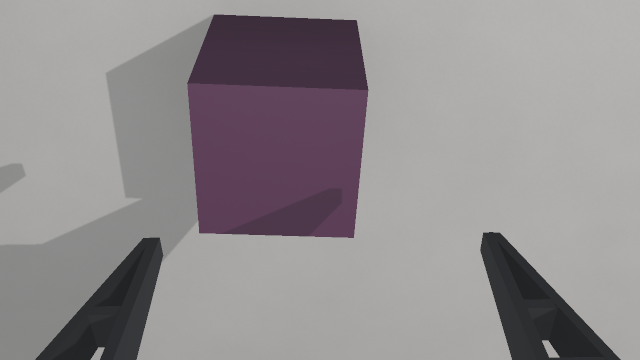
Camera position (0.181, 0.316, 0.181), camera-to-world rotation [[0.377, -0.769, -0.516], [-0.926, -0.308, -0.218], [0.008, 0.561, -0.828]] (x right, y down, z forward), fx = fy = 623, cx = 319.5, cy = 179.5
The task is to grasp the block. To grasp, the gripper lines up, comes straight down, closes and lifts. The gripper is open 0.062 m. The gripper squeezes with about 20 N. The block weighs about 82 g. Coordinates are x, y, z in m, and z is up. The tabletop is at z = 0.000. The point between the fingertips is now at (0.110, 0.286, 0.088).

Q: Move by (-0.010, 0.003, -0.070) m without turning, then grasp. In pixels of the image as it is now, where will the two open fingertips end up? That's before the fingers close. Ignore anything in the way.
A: (191, 113) and (401, 110)

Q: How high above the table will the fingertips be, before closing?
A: 0.018 m

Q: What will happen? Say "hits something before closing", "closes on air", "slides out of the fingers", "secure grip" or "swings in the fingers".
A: secure grip
